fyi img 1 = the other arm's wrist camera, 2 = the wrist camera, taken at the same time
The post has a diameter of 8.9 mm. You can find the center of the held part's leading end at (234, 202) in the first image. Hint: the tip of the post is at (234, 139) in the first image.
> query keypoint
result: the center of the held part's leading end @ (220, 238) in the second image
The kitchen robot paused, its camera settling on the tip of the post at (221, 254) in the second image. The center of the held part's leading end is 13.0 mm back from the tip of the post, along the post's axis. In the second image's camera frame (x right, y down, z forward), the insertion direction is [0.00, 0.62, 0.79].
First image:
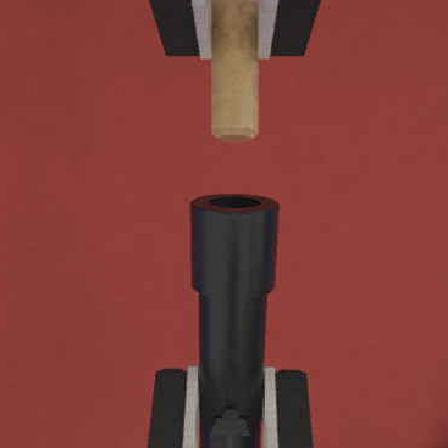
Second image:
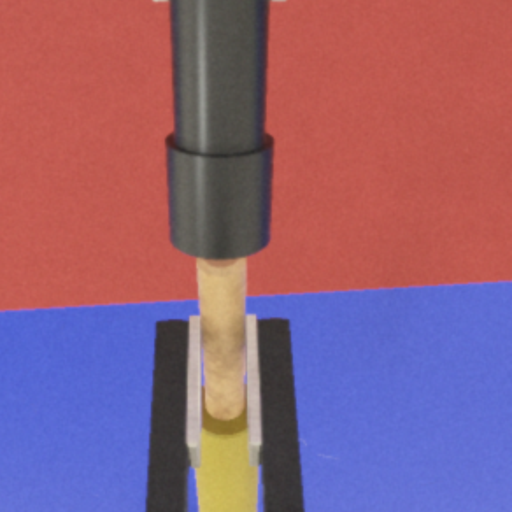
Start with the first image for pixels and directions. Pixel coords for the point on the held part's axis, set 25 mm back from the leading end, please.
(232, 331)
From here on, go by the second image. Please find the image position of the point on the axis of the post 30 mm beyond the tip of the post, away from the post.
(217, 102)
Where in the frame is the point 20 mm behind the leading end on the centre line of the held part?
(219, 104)
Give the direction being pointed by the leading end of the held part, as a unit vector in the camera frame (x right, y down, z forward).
[-0.01, 0.83, 0.55]
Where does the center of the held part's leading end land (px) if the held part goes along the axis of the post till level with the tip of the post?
(221, 296)
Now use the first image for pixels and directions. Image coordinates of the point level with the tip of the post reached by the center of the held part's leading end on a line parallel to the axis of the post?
(234, 125)
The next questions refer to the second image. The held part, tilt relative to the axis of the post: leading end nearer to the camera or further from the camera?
nearer
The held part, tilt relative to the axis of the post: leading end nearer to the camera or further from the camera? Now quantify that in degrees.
18 degrees nearer
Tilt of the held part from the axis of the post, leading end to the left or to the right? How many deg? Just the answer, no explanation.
1 degree left
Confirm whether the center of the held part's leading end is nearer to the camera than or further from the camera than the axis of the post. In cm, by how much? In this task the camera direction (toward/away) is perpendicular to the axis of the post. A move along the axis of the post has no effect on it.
1.01 cm nearer
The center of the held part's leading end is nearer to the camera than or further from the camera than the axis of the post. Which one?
nearer
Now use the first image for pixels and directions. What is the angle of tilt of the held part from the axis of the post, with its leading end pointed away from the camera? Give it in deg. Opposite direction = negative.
-18
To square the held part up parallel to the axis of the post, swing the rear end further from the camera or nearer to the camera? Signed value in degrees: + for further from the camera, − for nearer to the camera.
-18
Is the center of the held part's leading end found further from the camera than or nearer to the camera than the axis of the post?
nearer
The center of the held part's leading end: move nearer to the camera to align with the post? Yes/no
no
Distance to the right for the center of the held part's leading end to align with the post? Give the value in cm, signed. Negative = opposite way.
0.00
